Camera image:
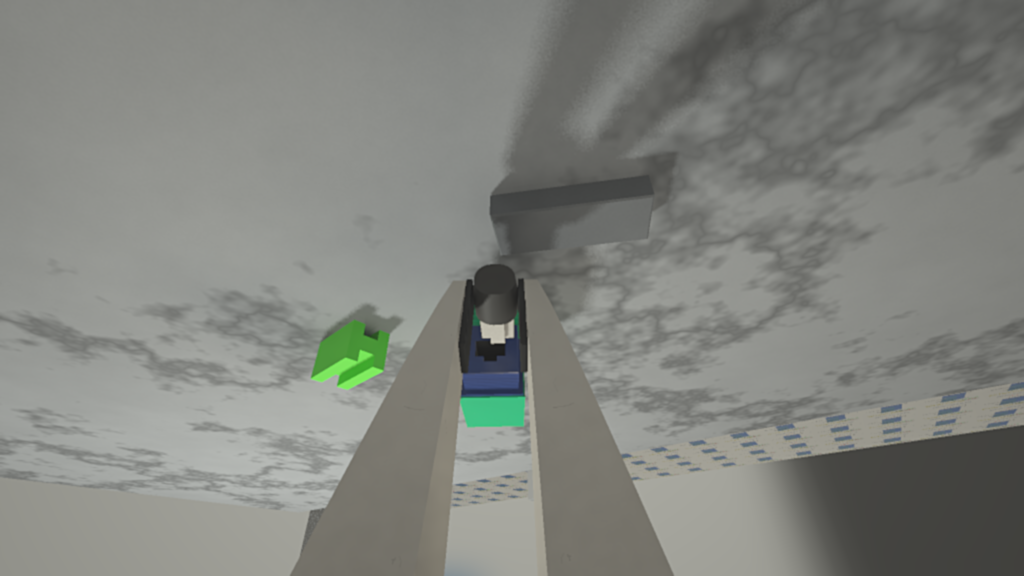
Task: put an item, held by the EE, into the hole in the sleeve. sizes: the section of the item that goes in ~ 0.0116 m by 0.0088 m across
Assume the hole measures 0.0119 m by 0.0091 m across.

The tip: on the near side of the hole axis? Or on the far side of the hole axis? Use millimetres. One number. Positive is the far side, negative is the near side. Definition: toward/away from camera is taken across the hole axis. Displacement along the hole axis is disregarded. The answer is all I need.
2.0
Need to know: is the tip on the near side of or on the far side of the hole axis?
far side
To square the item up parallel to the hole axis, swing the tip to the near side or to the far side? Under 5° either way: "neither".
neither
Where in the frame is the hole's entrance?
x=490, y=348
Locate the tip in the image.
x=498, y=330
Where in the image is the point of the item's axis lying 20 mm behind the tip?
x=496, y=301
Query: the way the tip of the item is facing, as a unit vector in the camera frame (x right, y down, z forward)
[0.01, 0.58, 0.82]
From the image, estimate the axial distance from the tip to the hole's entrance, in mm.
10.1
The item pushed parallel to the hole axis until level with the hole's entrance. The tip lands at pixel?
x=498, y=343
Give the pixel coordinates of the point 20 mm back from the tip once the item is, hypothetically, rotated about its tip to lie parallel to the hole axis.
x=496, y=301
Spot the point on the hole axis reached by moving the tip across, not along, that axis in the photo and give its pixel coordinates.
x=489, y=335
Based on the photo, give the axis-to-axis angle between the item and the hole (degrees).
0
